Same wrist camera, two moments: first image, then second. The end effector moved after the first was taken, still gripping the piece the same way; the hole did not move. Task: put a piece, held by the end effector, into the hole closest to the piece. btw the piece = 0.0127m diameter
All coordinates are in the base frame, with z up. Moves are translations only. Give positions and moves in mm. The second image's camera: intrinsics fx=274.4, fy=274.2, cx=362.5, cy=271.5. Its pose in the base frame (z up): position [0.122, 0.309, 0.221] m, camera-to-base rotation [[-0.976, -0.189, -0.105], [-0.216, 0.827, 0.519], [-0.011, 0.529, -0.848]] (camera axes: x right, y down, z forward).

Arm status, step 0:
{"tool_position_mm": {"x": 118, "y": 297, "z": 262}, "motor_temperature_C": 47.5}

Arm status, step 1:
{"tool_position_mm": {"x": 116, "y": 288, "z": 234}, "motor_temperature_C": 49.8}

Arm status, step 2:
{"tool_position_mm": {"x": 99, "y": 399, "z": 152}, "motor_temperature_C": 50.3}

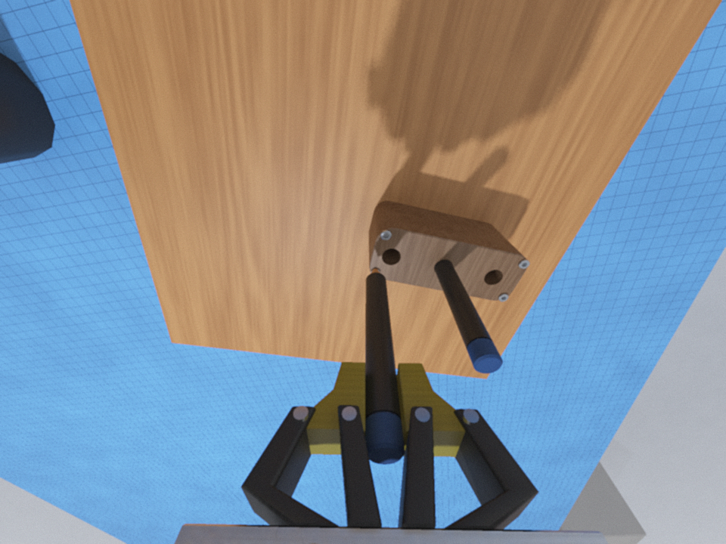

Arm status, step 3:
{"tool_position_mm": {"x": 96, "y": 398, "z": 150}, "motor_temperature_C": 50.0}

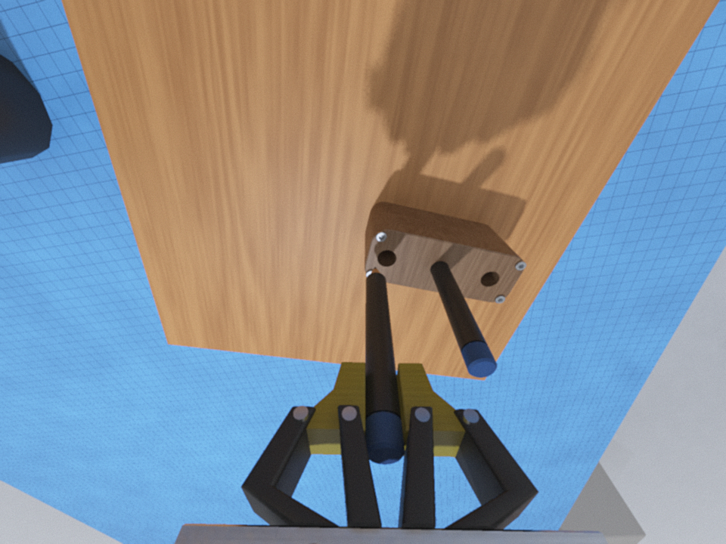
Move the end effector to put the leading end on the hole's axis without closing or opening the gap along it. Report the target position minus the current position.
{"x": -7, "y": -5, "z": 0}
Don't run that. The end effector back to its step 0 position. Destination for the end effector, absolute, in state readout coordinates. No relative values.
{"x": 118, "y": 297, "z": 262}
